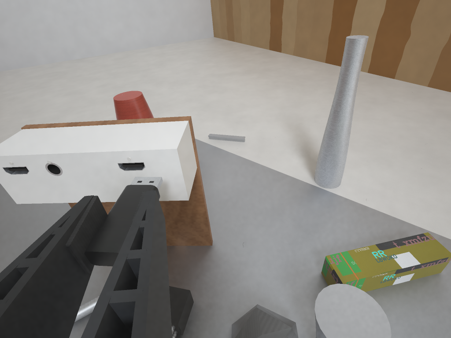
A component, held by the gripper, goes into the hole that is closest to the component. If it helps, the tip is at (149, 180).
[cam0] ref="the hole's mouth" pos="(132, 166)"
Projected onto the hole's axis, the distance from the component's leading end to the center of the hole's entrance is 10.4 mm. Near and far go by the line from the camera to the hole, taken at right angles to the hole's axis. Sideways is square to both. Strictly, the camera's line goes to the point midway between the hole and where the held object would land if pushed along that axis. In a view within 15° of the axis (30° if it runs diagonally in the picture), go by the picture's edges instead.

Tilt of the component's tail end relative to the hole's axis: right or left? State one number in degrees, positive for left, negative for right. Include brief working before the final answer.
Tip at (149, 180)
30 mm back along its center line: (124, 225)
If it were straight, that would be at (127, 225)
The difference has a component of 2.3 px left
At about 2.5 px/mm, that's 2.3 / 2.5 = 0.9 mm
Its tail end leans asin(0.9 / 30) = 2° that way, so its tip points right
=> 2
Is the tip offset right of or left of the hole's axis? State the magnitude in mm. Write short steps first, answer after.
Tip at (149, 180), hole at (132, 166)
Gap along the axis ≈ 10.4 mm
Pushed straight in, it lands at (155, 168)
Its miss has a component of 21.2 px right
Scale that way ≈ 1.91 px/mm
Offset = 21.2 / 1.91 = 11.1 mm
=> 11.1 mm right
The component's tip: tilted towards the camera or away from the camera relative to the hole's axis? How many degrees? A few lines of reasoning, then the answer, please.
If it were straight, the component would be seen about 43° from end-on
It's seen about 45° from end-on
Its tail end leans 45 - 43 = 2° away from the camera, so its tip points towards the camera
=> 2 degrees towards
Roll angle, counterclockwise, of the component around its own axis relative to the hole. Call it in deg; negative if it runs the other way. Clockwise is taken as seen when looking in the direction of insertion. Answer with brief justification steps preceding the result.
Across its tip, its midline runs from (136, 179) to (162, 180)
Matched to the hole, that would run from (136, 180) to (162, 179)
So it's rolled about 1° clockwise
=> -1
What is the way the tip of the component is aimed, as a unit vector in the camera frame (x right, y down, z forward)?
[0.09, -0.59, 0.80]
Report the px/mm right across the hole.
1.9
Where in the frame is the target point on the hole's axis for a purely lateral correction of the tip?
(124, 178)
